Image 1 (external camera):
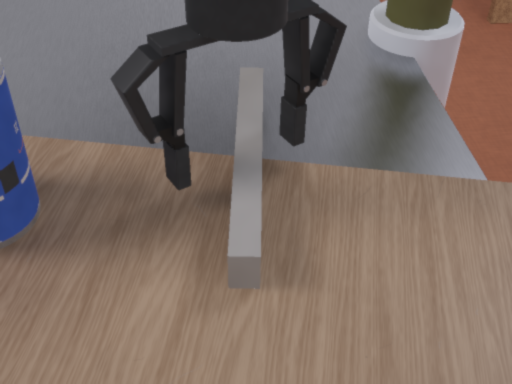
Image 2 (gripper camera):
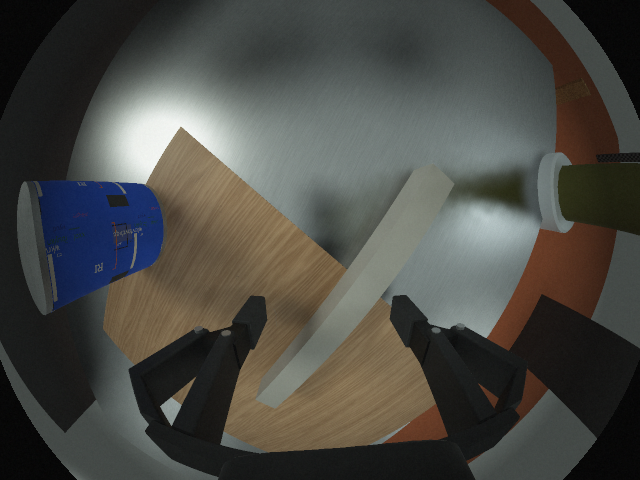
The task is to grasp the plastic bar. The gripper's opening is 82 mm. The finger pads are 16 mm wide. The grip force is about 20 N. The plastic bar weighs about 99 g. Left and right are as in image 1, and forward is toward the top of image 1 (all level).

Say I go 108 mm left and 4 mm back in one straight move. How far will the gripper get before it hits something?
About 13 mm
